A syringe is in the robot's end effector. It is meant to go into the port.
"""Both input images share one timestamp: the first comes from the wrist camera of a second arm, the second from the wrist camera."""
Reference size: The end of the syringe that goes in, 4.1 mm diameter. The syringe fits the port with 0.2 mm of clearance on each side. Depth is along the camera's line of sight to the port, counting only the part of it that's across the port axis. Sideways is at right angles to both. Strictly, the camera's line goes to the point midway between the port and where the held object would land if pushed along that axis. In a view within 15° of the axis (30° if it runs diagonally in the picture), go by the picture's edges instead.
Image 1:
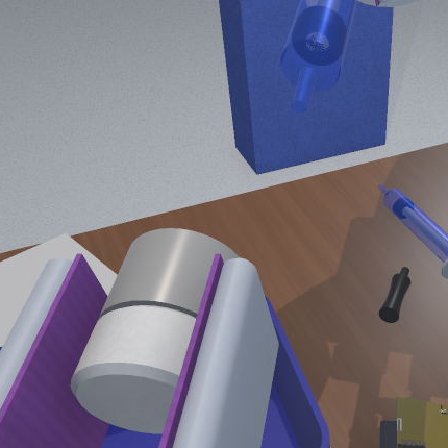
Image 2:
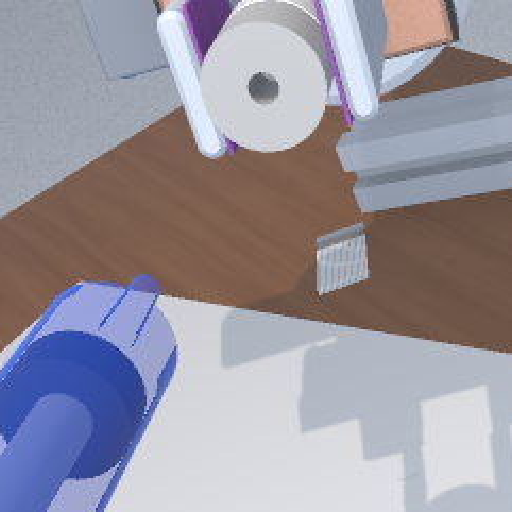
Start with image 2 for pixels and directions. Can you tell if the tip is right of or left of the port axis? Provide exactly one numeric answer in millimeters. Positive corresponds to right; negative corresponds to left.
-2.8
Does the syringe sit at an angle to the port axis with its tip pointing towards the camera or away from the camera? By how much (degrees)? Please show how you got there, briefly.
If it were straight, the syringe would be seen about 27° from end-on
It's seen about 27° from end-on
Its back end leans 27 - 27 = 0°
Answer: 0°
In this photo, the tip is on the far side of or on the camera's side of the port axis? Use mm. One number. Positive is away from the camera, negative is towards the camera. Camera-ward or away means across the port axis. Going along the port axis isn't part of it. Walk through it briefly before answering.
Image 2: tip at x=146, y=288, port at x=263, y=88
Image 1: tip at x=299, y=107, port at x=188, y=268
Let g be the gap along the axis, d the offset away from image 2's camera, and s the offset to the right in image 2
s ≈ -2.8 mm
In image 2 it looks 25.4 mm out along the axis: 0.3 g + 0.95 d + 0.02 s = 25.4
In image 1 it looks 40.9 mm out along the axis: 0.8 g - 0.21 d - 0.57 s = 40.9
Solving: g = 51.9 mm, d = 10.4 mm
Answer: 10.4
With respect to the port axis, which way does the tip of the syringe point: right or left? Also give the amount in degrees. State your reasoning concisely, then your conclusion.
Tip at x=146, y=288
30 mm back along its center line: x=68, y=411
If it were straight, that would be at x=82, y=419
The difference has a component of 16.1 px left
At about 11.01 px/mm, that's 16.1 / 11.01 = 1.5 mm
Its back end leans asin(1.5 / 30) = 3° that way, so its tip points right
Answer: Right, 3°
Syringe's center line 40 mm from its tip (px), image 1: x=326, y=12
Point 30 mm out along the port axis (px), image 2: x=233, y=156
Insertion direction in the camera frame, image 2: [0.03, -0.57, 0.82]
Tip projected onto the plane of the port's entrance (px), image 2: x=216, y=142
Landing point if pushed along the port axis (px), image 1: x=253, y=292
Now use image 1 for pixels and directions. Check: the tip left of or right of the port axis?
Right
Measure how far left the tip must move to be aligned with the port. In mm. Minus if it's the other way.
10.7
